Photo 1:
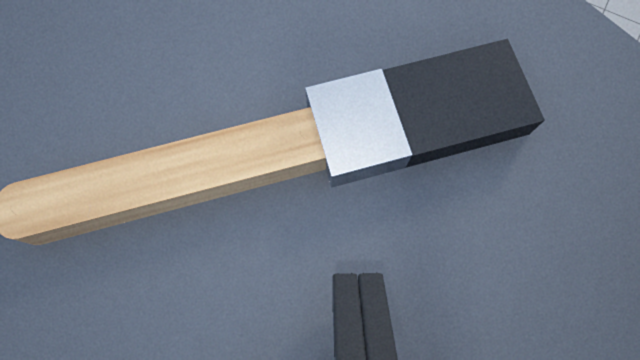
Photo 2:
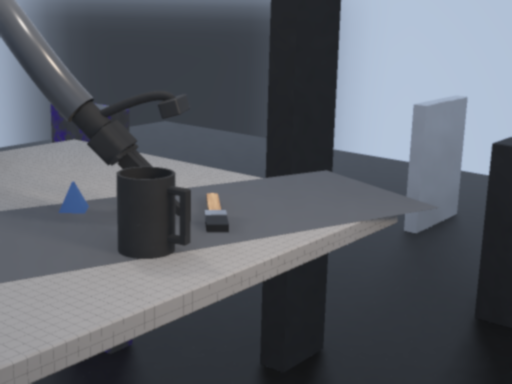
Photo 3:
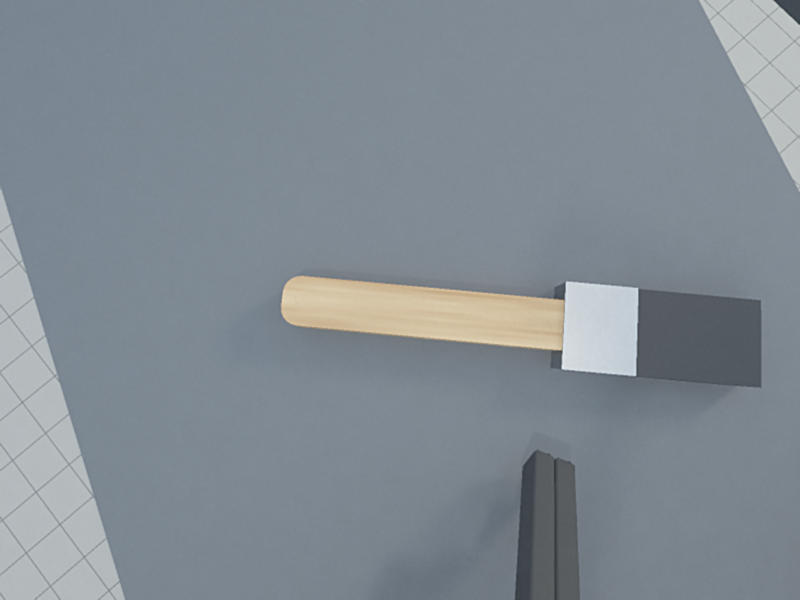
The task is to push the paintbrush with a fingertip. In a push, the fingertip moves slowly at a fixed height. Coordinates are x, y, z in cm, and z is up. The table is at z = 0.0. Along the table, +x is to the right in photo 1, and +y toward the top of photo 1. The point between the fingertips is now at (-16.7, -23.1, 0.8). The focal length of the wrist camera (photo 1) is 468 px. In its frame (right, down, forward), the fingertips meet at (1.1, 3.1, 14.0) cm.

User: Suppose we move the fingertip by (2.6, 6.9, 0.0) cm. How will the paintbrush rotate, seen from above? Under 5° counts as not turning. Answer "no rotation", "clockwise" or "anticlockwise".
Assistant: anticlockwise

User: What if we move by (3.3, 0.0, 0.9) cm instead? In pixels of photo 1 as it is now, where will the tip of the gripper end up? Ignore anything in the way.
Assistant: (477, 282)
